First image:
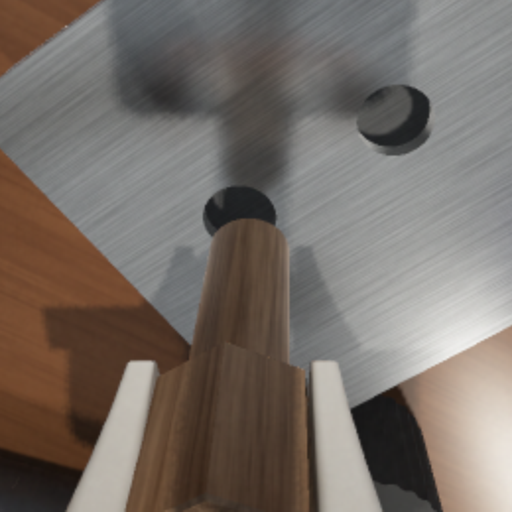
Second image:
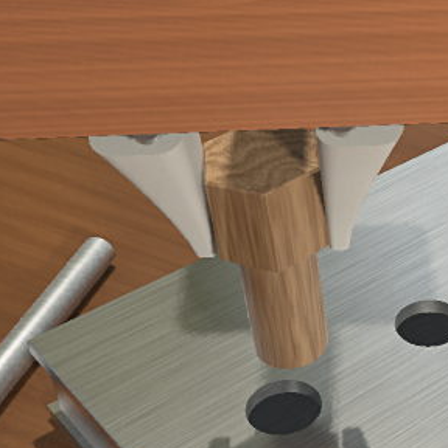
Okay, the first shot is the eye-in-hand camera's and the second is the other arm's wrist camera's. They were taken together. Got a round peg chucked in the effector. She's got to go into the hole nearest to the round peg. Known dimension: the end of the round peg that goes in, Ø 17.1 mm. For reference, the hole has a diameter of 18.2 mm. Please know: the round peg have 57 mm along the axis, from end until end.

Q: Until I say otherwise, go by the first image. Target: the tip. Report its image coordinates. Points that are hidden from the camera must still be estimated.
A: (250, 247)
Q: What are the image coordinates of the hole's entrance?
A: (239, 217)
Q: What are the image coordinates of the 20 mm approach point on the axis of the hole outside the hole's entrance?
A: (234, 273)
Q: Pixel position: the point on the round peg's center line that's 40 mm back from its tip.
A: (233, 429)
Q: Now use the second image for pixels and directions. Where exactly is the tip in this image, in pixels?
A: (292, 345)
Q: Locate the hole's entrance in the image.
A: (283, 406)
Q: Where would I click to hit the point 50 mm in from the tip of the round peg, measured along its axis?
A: (265, 181)
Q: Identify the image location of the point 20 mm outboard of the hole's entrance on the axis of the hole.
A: (275, 347)
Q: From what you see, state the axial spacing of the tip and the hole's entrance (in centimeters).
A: 1.65 cm
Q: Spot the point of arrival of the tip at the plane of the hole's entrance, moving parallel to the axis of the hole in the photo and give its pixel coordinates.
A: (298, 393)
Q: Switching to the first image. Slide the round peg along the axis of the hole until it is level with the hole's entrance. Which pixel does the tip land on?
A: (252, 203)
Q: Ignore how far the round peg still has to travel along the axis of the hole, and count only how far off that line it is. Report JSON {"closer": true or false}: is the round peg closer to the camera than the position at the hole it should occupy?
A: {"closer": true}
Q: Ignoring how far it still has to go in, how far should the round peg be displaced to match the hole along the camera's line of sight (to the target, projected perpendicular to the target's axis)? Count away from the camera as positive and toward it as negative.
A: +4.3 mm
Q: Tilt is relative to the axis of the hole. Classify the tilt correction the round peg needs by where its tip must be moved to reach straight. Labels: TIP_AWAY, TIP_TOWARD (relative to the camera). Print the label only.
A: TIP_AWAY
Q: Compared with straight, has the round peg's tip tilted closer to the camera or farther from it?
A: Closer to the camera.
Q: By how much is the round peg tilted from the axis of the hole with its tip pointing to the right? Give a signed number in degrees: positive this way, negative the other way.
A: 1
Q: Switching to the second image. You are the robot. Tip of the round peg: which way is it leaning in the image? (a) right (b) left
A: a
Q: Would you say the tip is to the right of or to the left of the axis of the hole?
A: right
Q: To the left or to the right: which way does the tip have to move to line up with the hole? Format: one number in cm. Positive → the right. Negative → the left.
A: -0.37
